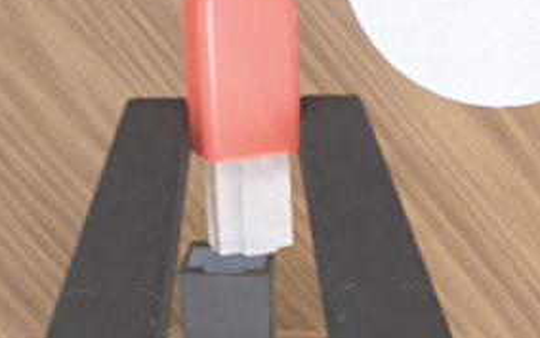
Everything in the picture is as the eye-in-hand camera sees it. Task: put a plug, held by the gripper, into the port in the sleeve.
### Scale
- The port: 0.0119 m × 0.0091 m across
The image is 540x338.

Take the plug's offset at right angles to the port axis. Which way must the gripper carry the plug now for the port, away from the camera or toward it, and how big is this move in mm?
Away from the camera, 6.6 mm.
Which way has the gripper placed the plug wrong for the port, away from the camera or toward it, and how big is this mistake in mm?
Toward the camera, 6.6 mm.
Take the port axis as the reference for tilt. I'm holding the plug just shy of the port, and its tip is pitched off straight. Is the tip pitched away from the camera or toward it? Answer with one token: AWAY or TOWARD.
TOWARD
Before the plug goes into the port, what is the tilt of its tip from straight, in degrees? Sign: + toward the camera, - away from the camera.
+7°
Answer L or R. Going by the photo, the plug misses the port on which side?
R
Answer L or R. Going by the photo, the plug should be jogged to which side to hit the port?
L
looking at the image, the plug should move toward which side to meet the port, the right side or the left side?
the left side
